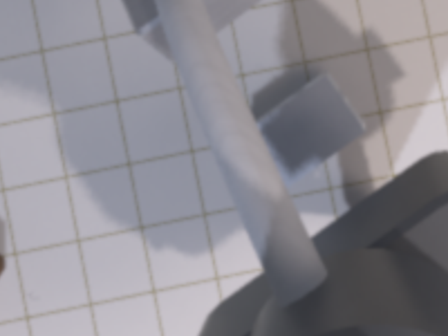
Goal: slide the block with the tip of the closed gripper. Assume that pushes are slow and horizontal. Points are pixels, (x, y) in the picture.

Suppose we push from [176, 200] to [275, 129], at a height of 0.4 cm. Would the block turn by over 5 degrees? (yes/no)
yes
